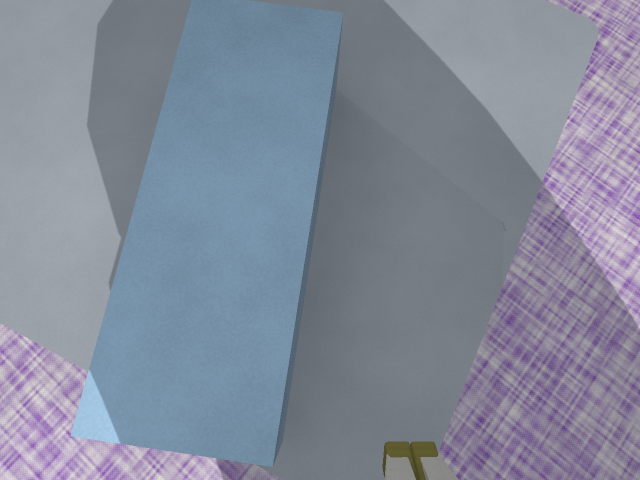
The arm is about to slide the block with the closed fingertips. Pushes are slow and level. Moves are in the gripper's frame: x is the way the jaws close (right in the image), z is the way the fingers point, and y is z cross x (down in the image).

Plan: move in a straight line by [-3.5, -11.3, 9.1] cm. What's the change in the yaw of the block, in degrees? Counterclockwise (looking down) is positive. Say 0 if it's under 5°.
14

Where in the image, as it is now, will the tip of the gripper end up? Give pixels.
[293, 40]

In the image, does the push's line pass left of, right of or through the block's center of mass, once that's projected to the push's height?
Right of it

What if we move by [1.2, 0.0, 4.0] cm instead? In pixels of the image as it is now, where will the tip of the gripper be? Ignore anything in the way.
[417, 367]

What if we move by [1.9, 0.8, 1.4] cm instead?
[456, 436]
